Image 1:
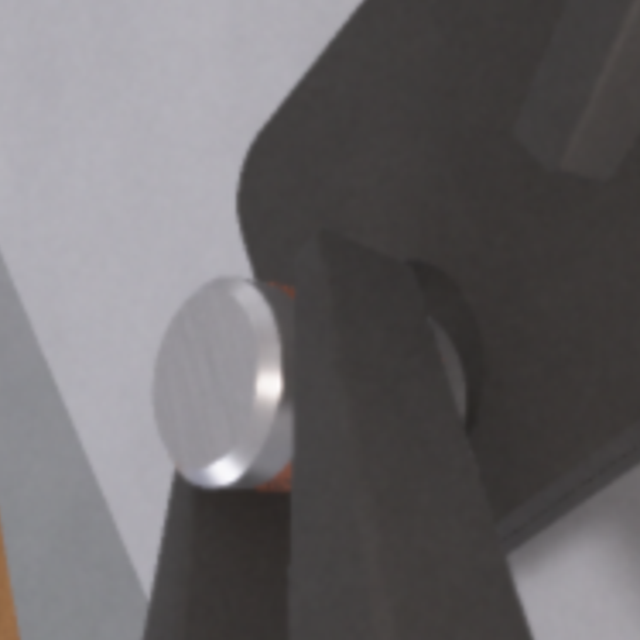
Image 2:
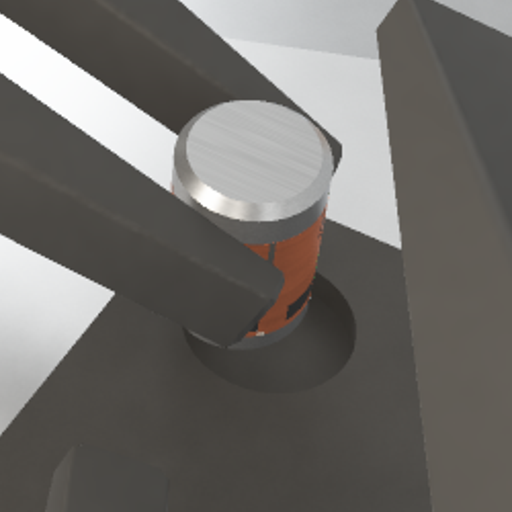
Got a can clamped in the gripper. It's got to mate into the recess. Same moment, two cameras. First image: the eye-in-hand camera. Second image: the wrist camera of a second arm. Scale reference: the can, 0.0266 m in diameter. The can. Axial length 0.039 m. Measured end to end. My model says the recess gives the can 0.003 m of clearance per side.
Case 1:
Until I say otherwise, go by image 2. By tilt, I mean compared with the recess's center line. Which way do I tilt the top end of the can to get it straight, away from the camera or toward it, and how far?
Away from the camera, 7 degrees
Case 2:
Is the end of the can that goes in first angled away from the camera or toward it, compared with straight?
away
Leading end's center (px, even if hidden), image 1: [406, 401]
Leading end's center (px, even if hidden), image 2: [237, 292]
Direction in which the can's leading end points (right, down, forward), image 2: [-0.08, 0.77, 0.63]
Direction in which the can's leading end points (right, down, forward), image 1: [0.74, 0.27, 0.61]
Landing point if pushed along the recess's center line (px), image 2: [234, 310]
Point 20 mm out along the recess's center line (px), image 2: [283, 242]
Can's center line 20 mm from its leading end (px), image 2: [245, 223]
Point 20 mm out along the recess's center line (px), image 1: [308, 363]
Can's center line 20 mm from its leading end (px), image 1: [309, 389]
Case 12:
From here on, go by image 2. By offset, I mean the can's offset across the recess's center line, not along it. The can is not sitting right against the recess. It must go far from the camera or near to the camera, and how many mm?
Near to the camera, by 1.1 mm.
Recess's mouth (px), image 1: [409, 365]
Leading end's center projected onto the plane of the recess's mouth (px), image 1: [428, 400]
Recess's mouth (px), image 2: [269, 321]
